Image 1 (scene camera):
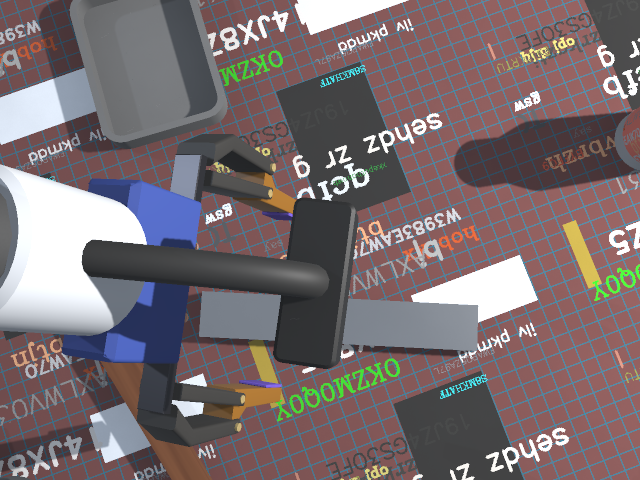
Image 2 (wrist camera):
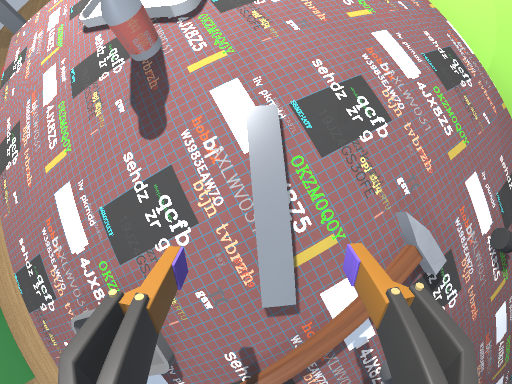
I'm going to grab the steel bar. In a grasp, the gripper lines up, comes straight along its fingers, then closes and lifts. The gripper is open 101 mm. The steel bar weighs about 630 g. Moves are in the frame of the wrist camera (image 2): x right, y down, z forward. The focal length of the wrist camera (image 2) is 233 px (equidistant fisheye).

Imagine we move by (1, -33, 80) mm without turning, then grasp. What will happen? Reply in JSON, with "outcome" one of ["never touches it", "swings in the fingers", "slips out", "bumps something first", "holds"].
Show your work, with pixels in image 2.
Open fingertips: (210, 201) and (316, 200)
Their height above the table: 9 mm
Way in: clear.
The fingers overlap it by 8 mm from their tips.
Width at the pads: 33 mm
Once gripped, the pads press on it head-on.
Weight: about 630 g
Center of mass: (270, 203)
The pads can hold that.
Answer: {"outcome": "holds"}

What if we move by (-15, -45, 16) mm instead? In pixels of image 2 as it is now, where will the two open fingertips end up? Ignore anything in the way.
(170, 189) and (317, 187)

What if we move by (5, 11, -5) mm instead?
(192, 278) and (352, 274)
